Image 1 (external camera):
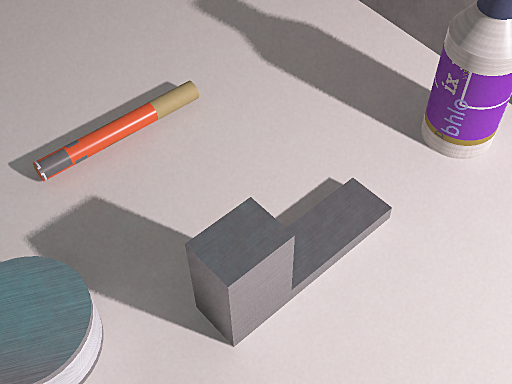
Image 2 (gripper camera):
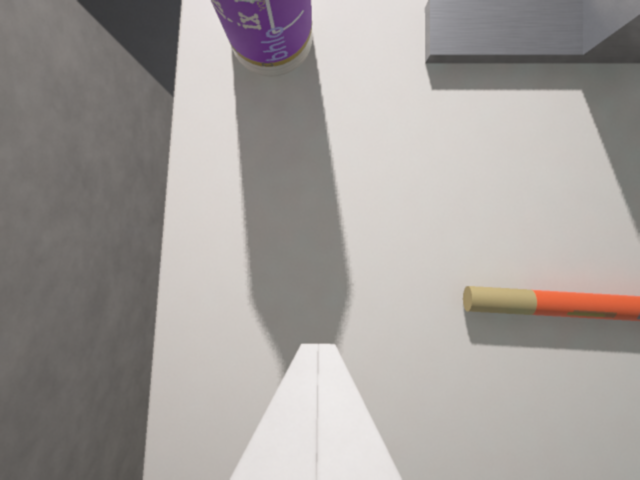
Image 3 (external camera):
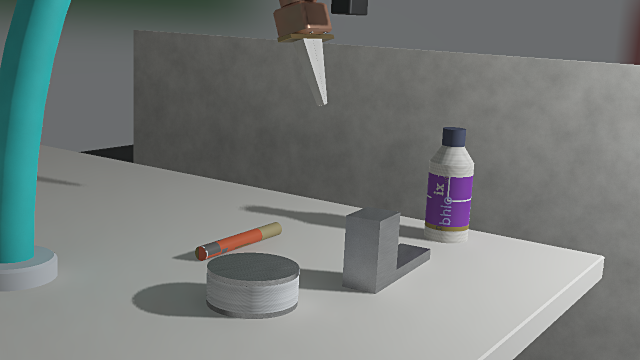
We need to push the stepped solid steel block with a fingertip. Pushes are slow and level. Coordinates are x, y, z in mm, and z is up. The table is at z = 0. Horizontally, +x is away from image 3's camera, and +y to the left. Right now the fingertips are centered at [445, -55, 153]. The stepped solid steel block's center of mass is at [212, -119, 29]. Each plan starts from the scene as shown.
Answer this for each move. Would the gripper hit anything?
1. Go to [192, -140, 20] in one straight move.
Yes
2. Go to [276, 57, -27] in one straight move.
Yes
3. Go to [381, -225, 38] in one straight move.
Yes
